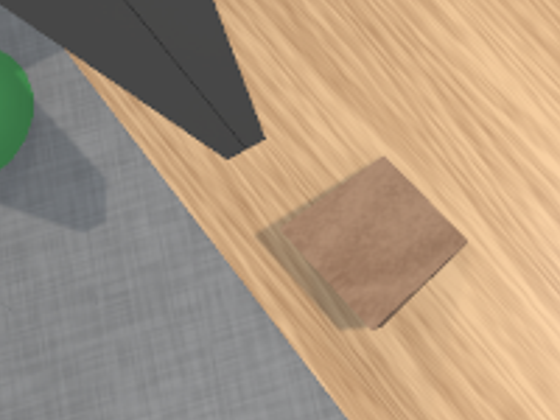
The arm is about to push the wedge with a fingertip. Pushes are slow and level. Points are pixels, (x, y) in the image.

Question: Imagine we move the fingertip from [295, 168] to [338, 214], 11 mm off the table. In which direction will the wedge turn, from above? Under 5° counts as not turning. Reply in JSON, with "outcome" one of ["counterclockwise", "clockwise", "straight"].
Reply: {"outcome": "straight"}
